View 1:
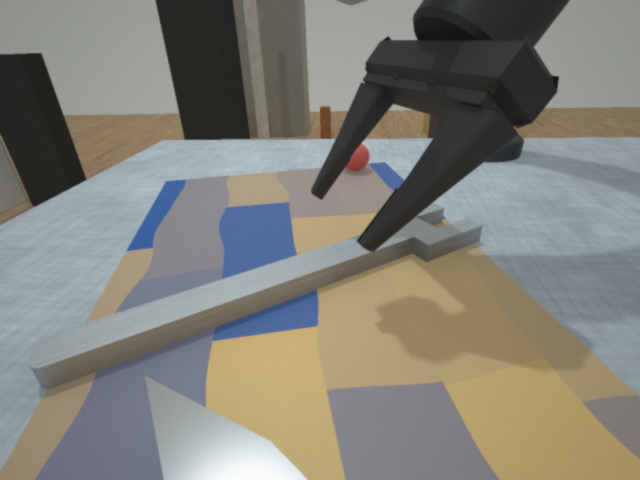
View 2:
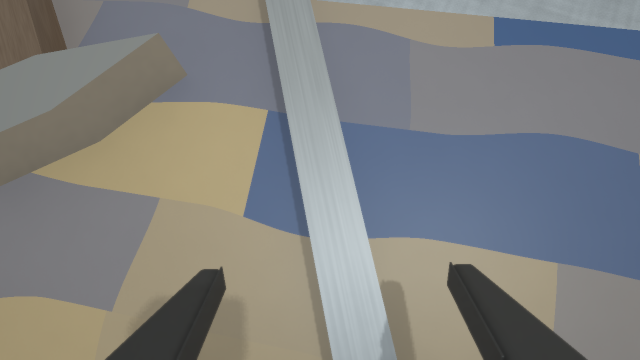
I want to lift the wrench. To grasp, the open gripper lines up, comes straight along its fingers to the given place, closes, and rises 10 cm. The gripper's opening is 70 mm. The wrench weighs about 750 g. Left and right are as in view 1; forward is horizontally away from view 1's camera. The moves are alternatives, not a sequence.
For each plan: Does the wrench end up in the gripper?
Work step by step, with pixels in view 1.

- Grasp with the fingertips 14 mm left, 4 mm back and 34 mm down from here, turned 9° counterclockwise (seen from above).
Open fingertips: [292, 246] and [344, 299]
Their height above the table: 7 mm
Way in: clear.
The fingers overlap it by 12 mm from their tips.
Width at the pads: 22 mm
Once gripped, the pads press on it head-on.
Weight: about 750 g
Center of mass: [315, 268]
The pads can hold that.
Answer: Yes

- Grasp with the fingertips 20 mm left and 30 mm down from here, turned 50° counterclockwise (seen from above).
Open fingertips: [257, 253] and [359, 271]
Their height above the table: 11 mm
Way in: clear.
The fingers overlap it by 7 mm from their tips.
They meet a corner or a slope.
That's too steep for friction to hold.
Answer: No

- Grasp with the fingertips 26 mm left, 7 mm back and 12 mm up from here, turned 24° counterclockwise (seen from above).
Open fingertips: [254, 190] and [335, 224]
Their height above the table: 53 mm
Way in: clear.
Between the pads: nothing. They close 48 mm short of it.
Answer: No

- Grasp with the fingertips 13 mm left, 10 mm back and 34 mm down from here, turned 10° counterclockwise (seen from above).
Open fingertips: [292, 250] and [349, 305]
Their height above the table: 7 mm
Way in: clear.
The fingers overlap it by 12 mm from their tips.
Width at the pads: 22 mm
Once gripped, the pads press on it head-on.
Weight: about 750 g
Center of mass: [315, 268]
The pads can hold that.
Answer: Yes

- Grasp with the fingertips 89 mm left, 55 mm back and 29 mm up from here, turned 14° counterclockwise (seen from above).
Open fingertips: [123, 195] and [155, 251]
Their height above the table: 70 mm
Way in: clear.
Between the pads: nothing. They close 70 mm short of it.
Answer: No
